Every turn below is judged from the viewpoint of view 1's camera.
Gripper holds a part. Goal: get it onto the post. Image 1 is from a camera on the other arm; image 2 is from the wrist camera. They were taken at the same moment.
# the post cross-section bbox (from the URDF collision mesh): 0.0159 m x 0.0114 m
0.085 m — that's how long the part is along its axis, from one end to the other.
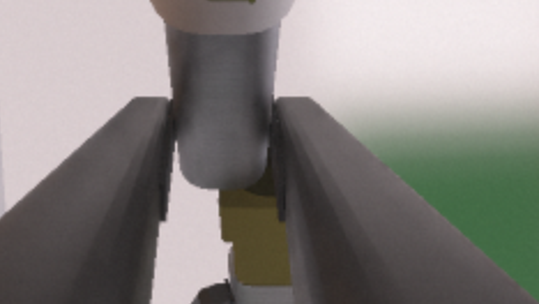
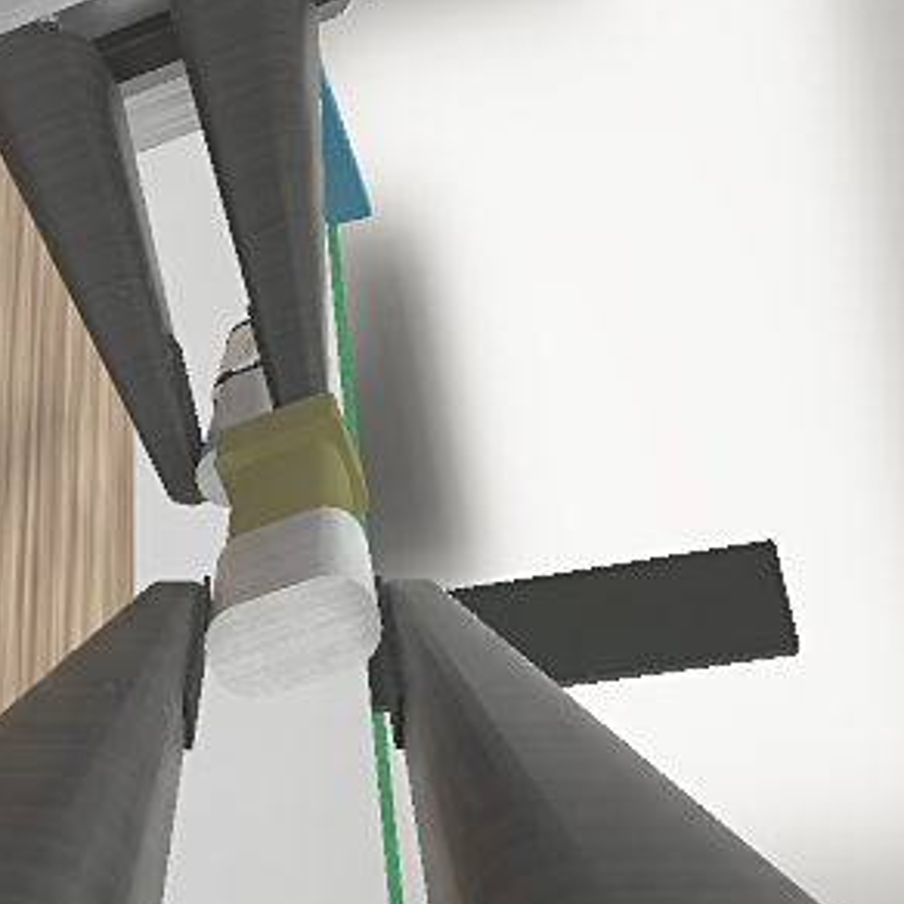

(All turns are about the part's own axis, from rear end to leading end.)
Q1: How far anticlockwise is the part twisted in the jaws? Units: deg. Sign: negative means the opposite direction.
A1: -20
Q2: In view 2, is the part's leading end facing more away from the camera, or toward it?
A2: Away
